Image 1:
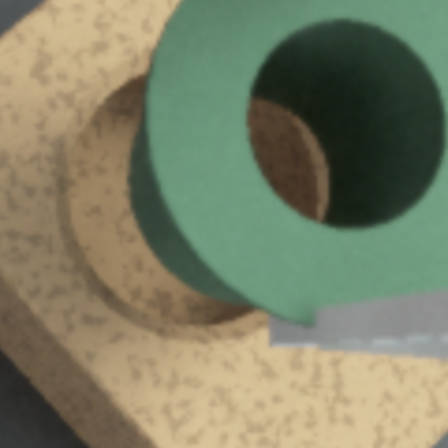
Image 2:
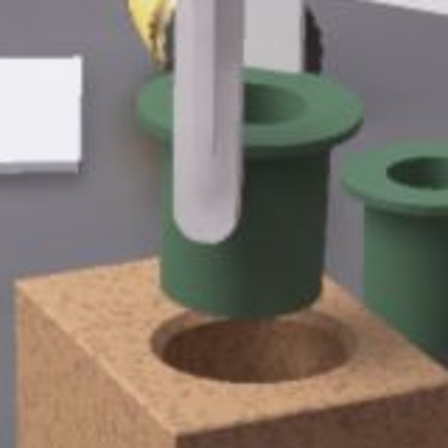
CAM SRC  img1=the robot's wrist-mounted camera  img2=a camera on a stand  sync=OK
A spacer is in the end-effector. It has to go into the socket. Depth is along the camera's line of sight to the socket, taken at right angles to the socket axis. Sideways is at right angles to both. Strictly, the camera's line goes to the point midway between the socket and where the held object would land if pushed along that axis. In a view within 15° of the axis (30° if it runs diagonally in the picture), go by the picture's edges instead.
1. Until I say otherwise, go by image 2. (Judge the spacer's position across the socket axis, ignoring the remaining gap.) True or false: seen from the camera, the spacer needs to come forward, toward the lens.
True

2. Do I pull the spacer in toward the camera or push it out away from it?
Pull it in toward the camera, 1 mm.

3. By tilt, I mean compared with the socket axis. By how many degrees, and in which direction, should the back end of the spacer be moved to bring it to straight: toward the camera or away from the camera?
2°, away from the camera
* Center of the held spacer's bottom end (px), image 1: [248, 182]
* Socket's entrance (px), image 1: [201, 193]
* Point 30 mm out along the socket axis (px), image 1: [295, 152]
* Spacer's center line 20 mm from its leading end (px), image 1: [306, 148]
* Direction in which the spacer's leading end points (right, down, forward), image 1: [-0.26, 0.03, 0.96]
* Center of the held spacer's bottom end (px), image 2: [241, 285]
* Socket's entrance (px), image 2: [254, 341]
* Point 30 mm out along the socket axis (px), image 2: [255, 169]
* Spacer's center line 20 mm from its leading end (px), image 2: [246, 171]
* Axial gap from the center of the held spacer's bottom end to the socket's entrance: 10 mm
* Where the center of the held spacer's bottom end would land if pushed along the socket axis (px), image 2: [241, 340]
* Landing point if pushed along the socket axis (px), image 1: [220, 193]

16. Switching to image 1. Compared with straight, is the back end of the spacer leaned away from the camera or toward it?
Toward the camera

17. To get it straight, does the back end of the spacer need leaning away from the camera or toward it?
Away from the camera
